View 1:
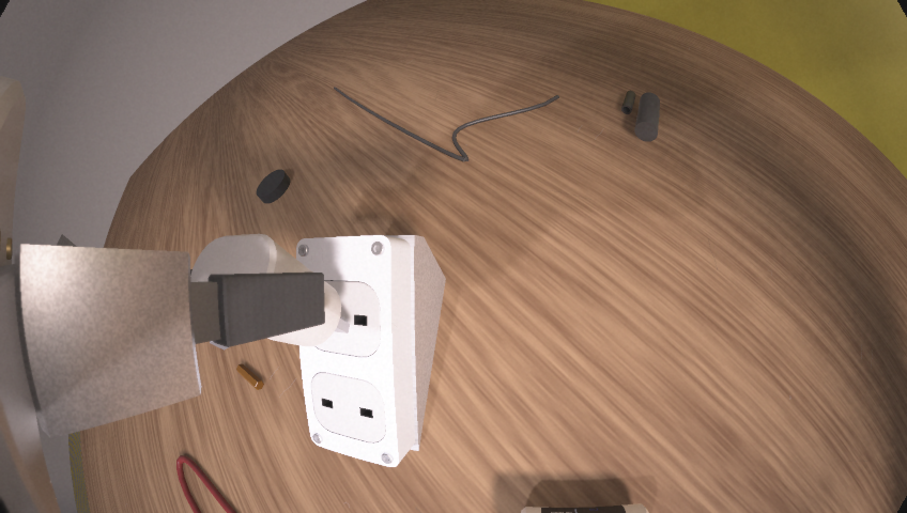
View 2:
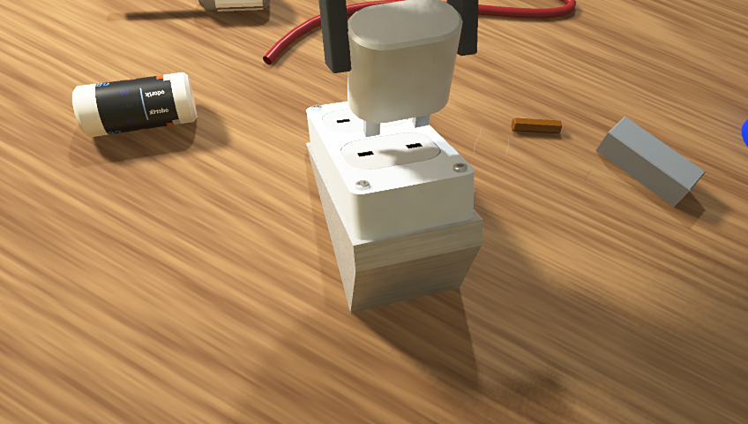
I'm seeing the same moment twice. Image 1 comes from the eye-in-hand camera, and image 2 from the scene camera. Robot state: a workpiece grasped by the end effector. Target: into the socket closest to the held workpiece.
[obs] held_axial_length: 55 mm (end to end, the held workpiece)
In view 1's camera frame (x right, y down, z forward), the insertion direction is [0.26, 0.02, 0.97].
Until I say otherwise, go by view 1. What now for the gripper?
Tilt the workpiece's tail end 24° toward the bottom of the picture and 10° further from the camera, pivoting on its tip. Move the workpiece 0.001 m toward the top of the picture and 0.004 m nearer to the camera. Then guide it straight in.
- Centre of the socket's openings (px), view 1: (339, 318)
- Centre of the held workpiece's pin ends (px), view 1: (321, 325)
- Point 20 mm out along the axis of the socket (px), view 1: (310, 325)
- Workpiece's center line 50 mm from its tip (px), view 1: (236, 277)
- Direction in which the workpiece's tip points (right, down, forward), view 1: [0.20, 0.46, 0.87]
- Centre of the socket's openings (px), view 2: (390, 149)
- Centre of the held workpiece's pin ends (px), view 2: (395, 129)
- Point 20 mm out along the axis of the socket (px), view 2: (387, 105)
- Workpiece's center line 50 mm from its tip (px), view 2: (404, 33)
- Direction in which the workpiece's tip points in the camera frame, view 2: [-0.03, 0.57, 0.82]
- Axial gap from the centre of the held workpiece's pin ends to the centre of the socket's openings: 0.008 m
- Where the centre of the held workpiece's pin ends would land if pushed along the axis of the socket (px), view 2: (396, 146)
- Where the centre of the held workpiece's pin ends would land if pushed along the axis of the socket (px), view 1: (332, 322)
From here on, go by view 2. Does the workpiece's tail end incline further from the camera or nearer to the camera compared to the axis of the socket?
Nearer
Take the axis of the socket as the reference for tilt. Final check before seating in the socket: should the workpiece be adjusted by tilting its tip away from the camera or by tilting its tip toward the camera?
It should be adjusted by tilting its tip 25° toward the camera.
